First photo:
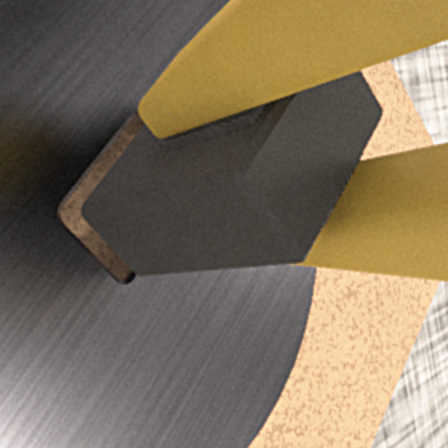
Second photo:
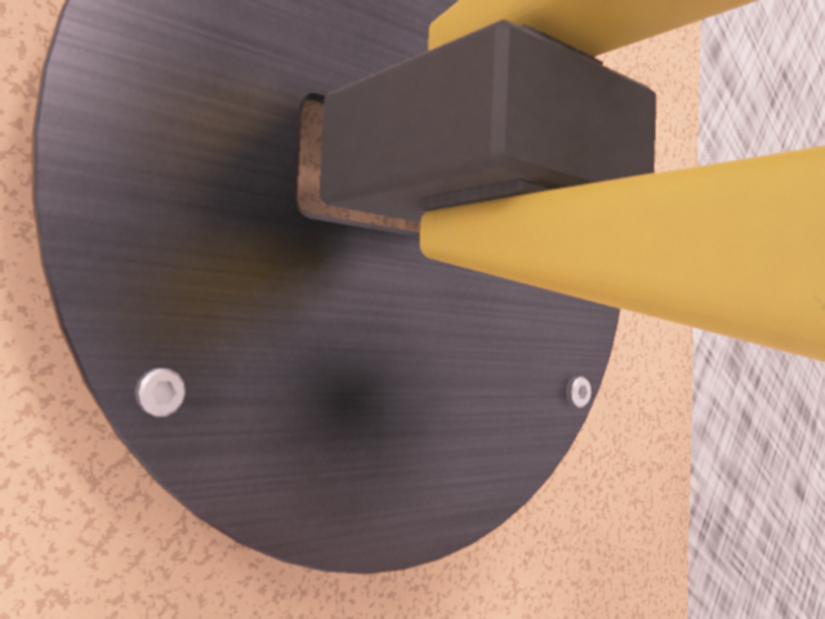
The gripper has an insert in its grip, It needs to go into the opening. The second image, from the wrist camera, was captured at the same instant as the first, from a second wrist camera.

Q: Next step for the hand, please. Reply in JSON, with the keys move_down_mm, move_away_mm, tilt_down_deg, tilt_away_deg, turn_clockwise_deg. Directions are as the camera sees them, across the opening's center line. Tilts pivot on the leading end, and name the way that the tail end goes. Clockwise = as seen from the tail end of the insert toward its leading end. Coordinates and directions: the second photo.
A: {"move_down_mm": 0.1, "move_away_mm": 0.0, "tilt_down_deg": 0, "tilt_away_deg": 0, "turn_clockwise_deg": 0}
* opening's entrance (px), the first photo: [140, 185]
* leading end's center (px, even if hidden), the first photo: [154, 183]
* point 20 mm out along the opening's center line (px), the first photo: [210, 168]
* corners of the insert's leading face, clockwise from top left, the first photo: [169, 97], [215, 158], [137, 272], [81, 212]
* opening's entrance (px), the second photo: [386, 172]
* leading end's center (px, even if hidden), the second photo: [400, 168]
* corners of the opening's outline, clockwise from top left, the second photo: [305, 95], [459, 141], [455, 238], [299, 209]
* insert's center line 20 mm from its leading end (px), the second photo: [483, 147]
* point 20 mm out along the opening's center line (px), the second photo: [464, 152]
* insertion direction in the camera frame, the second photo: [-0.64, 0.01, 0.77]
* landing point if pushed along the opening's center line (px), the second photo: [386, 171]
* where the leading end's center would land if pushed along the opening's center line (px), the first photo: [141, 186]
